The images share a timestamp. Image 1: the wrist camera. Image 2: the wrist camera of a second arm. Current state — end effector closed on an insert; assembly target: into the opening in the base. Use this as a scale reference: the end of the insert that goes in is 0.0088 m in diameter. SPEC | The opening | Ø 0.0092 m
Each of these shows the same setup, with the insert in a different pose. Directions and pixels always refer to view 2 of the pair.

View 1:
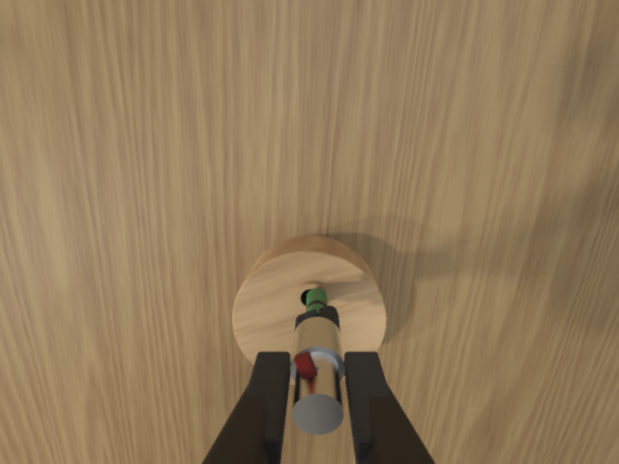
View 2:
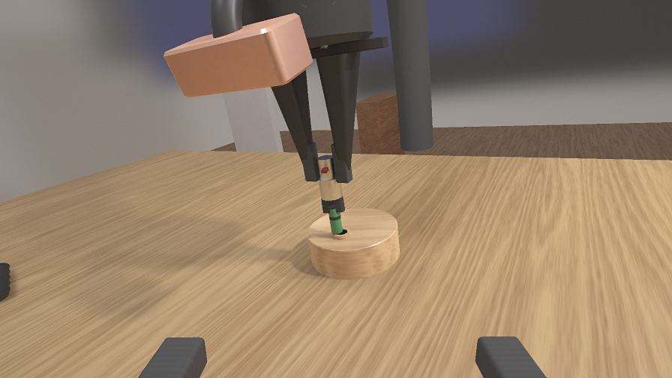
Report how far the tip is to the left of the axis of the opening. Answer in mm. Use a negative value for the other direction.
3

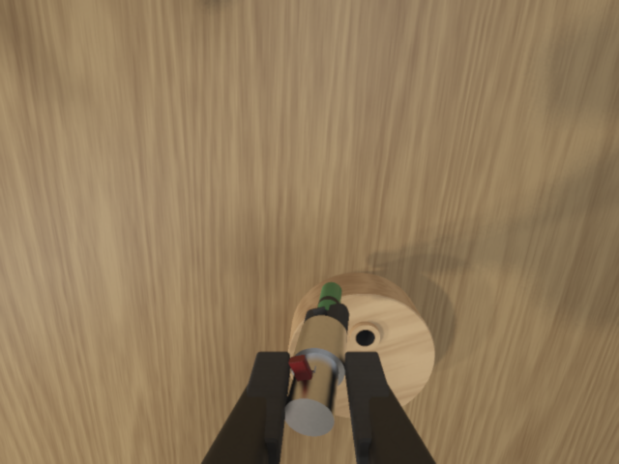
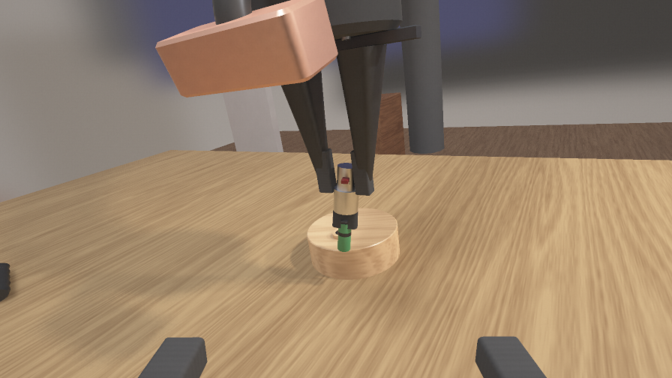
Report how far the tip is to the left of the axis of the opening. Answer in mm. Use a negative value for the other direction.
0
